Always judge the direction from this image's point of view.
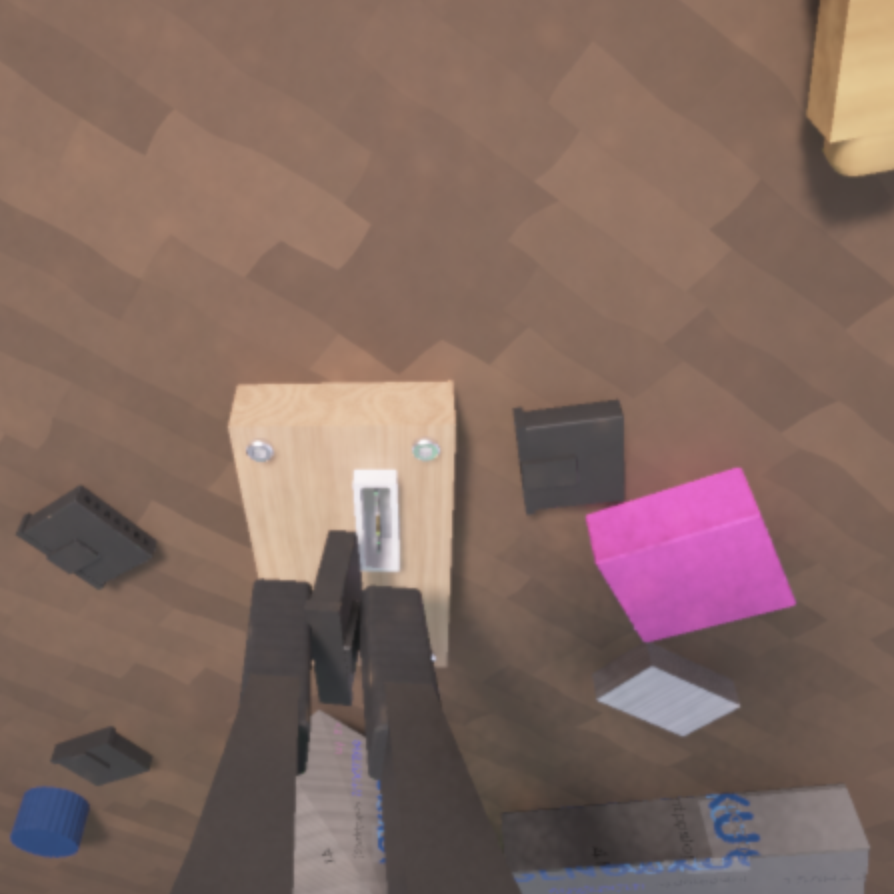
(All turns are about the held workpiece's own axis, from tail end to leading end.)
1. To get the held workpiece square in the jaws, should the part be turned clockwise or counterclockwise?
clockwise
